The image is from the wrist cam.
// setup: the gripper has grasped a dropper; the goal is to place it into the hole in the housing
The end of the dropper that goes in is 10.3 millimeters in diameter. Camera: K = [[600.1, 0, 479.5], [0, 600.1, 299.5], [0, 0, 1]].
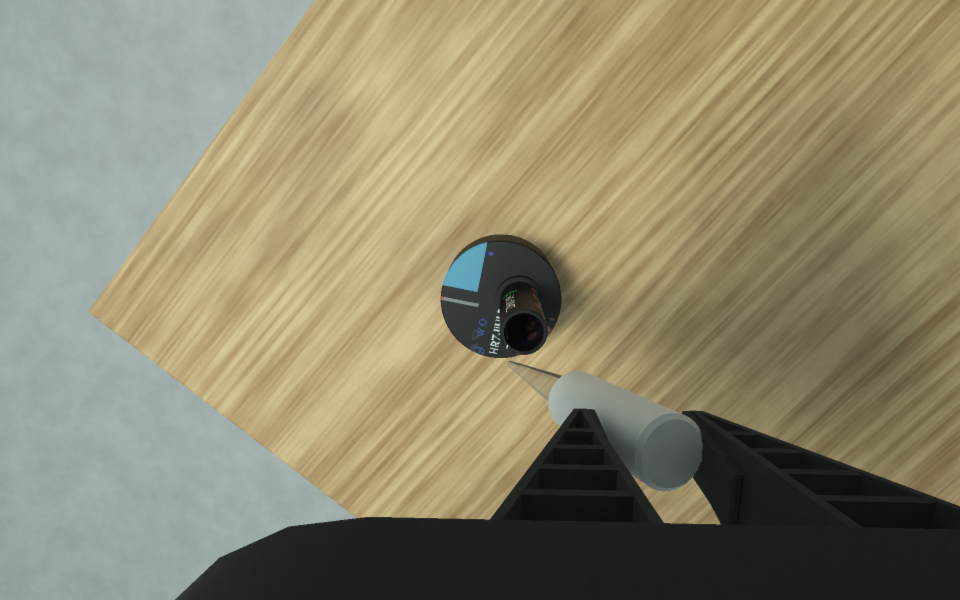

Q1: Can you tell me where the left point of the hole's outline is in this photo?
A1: [503, 334]
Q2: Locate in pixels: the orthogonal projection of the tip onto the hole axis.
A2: [524, 341]
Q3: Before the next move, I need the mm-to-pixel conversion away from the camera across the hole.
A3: 2.7
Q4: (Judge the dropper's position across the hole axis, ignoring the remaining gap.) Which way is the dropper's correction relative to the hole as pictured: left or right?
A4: Right
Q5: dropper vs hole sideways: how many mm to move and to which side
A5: 5.8 mm, right
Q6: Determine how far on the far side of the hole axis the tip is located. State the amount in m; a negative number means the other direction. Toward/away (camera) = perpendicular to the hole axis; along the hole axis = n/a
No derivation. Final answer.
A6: 0.0074
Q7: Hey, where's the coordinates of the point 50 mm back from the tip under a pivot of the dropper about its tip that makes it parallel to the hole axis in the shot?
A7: [512, 426]
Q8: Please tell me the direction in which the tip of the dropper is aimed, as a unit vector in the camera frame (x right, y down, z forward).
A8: [-0.29, -0.09, 0.95]
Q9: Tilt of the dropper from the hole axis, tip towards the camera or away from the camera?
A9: away
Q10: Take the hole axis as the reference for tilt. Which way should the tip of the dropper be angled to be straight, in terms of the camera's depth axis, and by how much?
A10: Toward the camera, 6°
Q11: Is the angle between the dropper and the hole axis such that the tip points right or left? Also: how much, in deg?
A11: left, 20°
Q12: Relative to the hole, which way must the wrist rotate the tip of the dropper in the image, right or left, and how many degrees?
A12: Right, 20 degrees
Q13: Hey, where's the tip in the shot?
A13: [509, 363]
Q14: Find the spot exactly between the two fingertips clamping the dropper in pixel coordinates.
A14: [636, 432]
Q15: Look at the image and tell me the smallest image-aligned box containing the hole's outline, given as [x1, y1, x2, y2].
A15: [503, 313, 543, 351]
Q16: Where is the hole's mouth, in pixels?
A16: [523, 332]
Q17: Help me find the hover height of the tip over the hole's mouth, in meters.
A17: 0.0109 m
